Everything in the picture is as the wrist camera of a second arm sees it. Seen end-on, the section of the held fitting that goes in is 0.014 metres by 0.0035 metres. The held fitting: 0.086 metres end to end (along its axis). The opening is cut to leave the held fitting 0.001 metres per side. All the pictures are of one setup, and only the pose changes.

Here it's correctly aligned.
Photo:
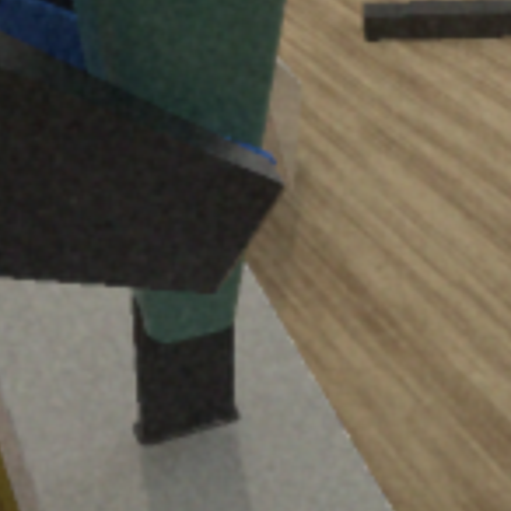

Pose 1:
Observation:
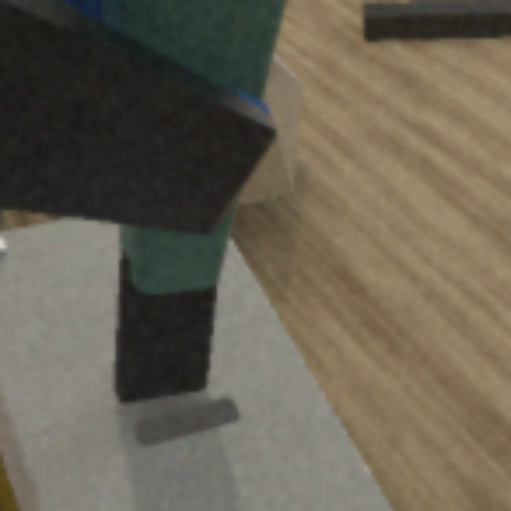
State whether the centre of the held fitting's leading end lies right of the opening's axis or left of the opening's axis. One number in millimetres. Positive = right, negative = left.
-4
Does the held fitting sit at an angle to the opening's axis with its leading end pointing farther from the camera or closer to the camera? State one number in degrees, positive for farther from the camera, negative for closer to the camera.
-6
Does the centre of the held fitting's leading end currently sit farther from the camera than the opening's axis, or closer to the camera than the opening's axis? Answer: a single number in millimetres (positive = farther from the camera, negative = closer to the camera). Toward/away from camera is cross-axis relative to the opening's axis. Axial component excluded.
6

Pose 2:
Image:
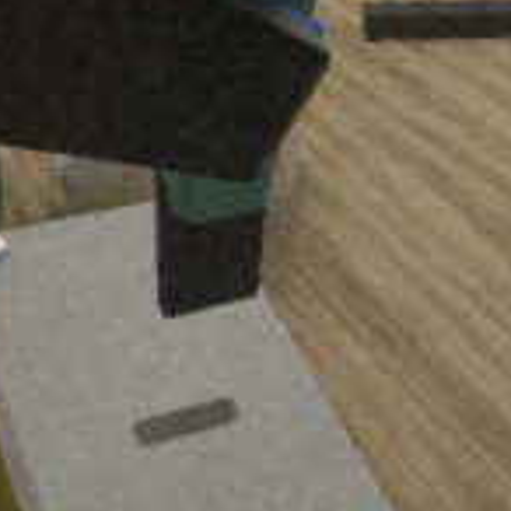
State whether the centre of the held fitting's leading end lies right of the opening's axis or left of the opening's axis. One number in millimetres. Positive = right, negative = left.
3
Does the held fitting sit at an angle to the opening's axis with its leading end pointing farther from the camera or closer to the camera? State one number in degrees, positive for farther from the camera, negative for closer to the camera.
9
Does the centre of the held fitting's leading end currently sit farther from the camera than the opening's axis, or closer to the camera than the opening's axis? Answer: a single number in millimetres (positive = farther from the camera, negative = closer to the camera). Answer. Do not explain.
1

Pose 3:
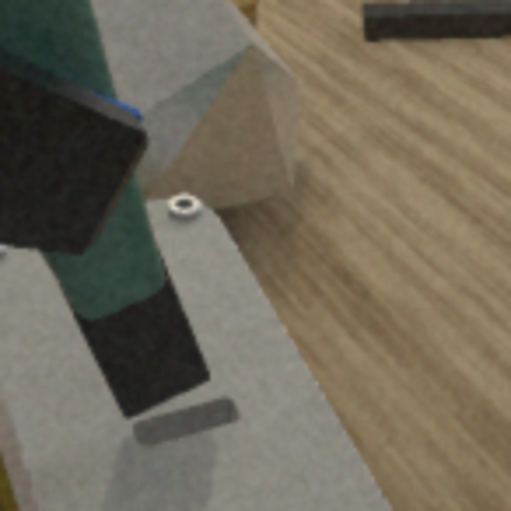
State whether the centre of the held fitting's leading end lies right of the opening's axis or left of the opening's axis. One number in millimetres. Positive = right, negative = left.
-3
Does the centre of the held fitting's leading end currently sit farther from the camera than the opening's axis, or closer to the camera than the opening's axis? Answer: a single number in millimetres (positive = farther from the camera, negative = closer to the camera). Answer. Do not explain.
1

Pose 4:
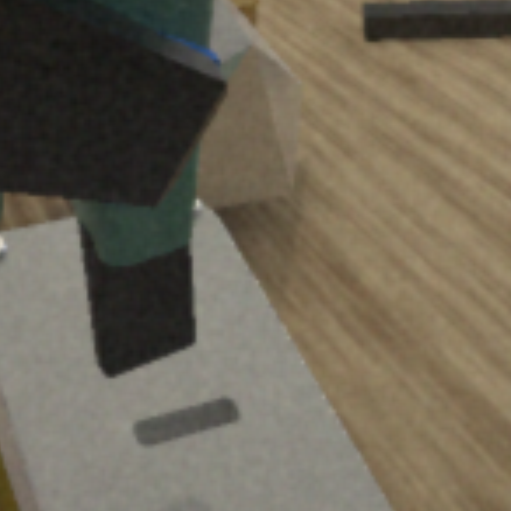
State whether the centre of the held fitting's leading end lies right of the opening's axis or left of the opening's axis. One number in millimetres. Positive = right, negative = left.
-5
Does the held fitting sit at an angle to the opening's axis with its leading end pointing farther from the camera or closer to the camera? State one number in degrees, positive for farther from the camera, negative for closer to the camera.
1
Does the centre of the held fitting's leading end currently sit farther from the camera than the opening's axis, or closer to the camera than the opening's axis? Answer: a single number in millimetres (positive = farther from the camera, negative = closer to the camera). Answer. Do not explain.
-1

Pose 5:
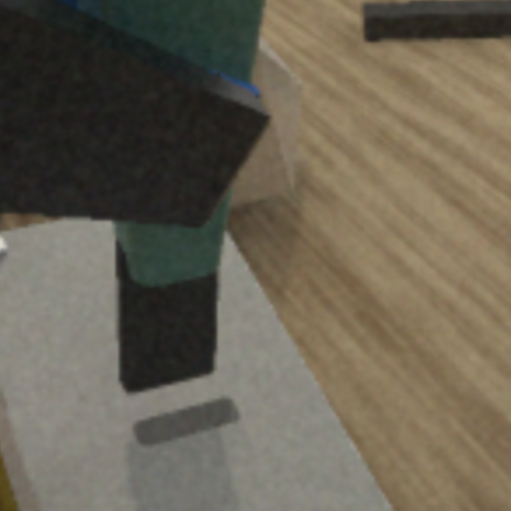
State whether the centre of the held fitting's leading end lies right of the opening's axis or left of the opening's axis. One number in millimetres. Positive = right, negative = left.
-3
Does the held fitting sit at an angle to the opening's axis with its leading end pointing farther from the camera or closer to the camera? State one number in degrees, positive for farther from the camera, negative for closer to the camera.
-2
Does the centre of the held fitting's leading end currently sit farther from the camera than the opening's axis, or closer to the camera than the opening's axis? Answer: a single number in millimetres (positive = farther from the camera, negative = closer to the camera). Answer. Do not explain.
4

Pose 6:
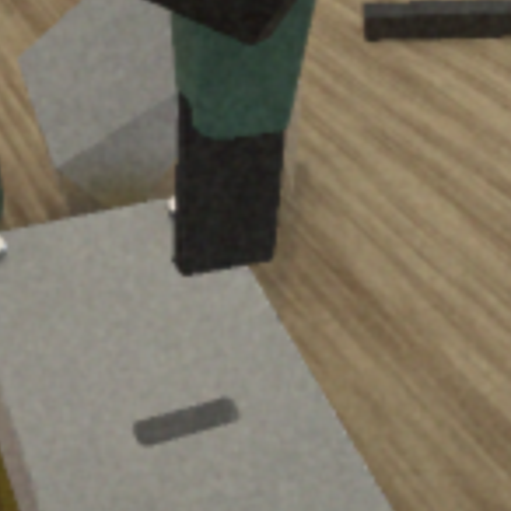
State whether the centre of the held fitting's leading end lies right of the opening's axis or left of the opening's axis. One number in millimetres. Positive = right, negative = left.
5
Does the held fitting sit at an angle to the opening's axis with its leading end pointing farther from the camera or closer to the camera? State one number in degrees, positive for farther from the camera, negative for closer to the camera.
-7
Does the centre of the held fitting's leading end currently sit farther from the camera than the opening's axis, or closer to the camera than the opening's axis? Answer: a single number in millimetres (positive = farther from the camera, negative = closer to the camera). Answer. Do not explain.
2

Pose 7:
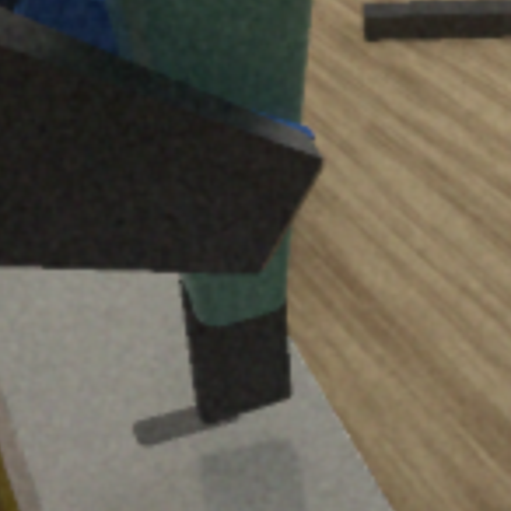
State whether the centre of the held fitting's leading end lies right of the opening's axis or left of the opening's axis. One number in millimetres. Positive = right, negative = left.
9
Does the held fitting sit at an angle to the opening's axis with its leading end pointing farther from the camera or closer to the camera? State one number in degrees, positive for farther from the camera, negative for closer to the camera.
1
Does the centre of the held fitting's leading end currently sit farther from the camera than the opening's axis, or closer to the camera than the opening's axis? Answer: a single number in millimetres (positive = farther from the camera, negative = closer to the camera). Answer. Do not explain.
-2
